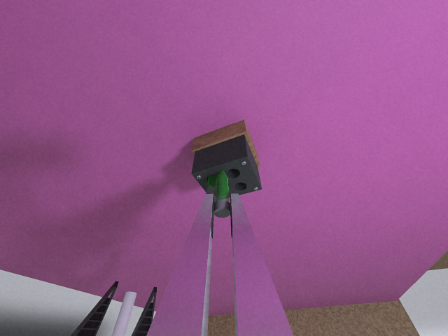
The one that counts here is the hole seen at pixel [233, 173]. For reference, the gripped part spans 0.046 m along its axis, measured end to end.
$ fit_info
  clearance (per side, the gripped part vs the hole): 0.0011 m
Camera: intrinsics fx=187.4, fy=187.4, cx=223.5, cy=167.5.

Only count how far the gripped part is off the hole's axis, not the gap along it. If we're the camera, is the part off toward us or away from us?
toward us
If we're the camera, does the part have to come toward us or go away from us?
away from us
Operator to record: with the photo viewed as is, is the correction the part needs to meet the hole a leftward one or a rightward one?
Rightward
